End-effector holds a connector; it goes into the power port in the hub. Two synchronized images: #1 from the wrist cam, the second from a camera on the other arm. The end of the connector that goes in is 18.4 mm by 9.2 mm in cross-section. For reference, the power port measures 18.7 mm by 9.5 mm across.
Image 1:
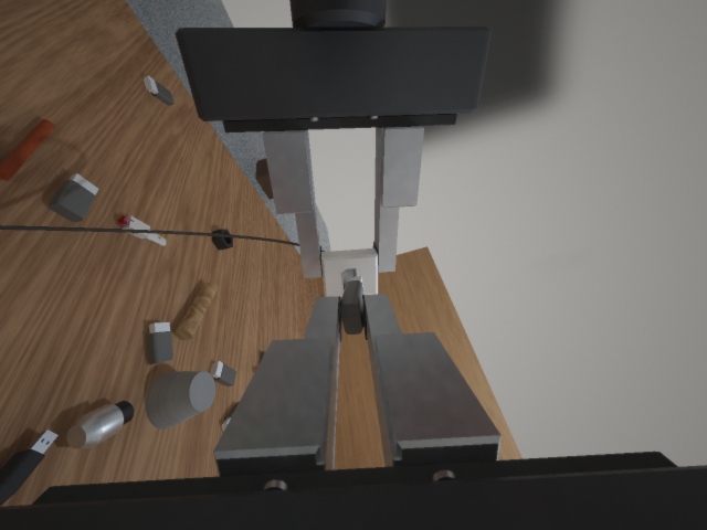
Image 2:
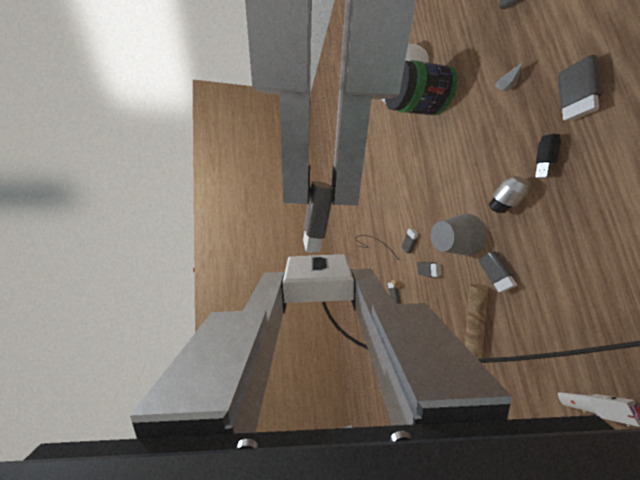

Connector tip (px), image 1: (357, 288)
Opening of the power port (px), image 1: (349, 281)
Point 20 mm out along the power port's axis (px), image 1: (351, 293)
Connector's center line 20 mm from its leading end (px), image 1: (354, 302)
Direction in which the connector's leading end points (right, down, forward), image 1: [0.10, -0.37, 0.92]
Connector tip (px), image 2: (311, 246)
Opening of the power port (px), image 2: (319, 263)
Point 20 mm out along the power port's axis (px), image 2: (318, 235)
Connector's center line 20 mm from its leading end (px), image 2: (316, 217)
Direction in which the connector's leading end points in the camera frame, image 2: [-0.17, 0.92, 0.36]
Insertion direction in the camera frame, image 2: [0.03, 0.93, 0.37]
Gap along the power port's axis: 12 mm
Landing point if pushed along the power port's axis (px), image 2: (312, 263)
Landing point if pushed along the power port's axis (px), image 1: (355, 280)

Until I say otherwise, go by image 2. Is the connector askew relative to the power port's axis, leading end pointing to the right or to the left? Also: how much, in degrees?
12 degrees left

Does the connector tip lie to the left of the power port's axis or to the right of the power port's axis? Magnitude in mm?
5 mm left

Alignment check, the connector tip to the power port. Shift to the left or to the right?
Right

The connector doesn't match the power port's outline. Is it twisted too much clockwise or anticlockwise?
anticlockwise

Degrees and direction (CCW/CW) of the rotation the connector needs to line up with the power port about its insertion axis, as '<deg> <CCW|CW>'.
7 CW
